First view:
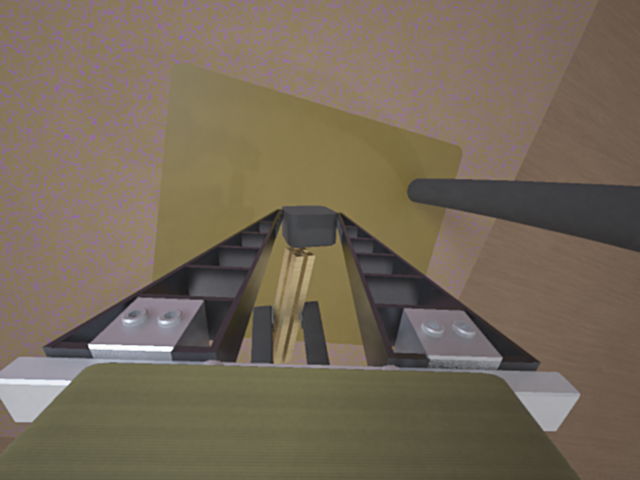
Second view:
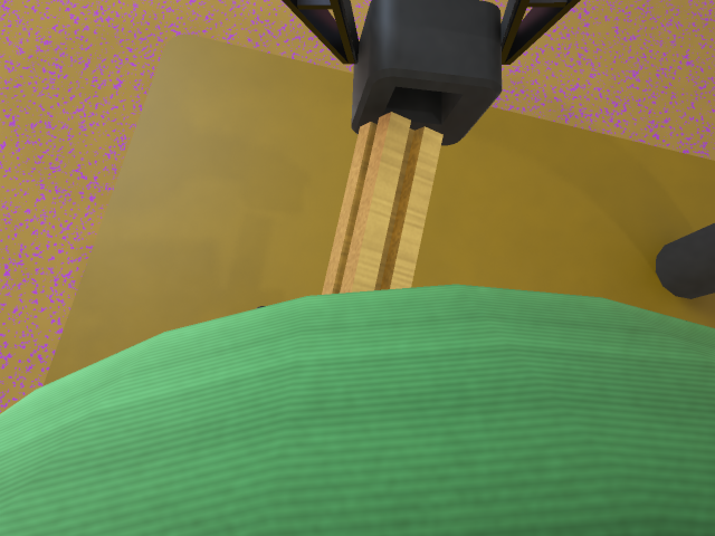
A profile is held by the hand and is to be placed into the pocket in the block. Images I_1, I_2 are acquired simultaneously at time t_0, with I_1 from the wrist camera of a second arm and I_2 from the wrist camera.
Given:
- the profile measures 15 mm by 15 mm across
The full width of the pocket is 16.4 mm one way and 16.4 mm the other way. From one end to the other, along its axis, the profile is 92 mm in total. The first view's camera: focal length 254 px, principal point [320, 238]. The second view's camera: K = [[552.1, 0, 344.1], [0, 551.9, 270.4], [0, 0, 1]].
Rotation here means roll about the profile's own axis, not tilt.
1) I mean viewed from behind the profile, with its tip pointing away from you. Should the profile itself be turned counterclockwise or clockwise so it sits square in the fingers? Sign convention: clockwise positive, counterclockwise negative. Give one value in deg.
-26
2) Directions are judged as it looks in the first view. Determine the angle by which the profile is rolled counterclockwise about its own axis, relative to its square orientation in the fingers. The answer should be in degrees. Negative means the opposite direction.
26
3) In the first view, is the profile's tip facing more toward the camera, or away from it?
Toward
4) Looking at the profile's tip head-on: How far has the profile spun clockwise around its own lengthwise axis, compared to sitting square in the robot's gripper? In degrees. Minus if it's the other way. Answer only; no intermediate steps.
-26
